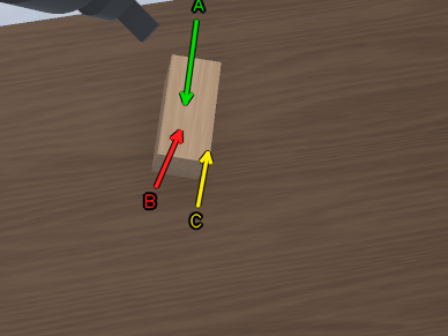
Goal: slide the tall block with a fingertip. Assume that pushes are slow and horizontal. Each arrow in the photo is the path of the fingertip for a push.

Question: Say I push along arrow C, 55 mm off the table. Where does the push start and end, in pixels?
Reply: From (198, 205) to (207, 152)

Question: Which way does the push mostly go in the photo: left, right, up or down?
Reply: up

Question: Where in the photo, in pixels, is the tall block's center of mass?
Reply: (185, 119)

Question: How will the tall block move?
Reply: It slides, and turns counterclockwise by about 10° (seen from above).
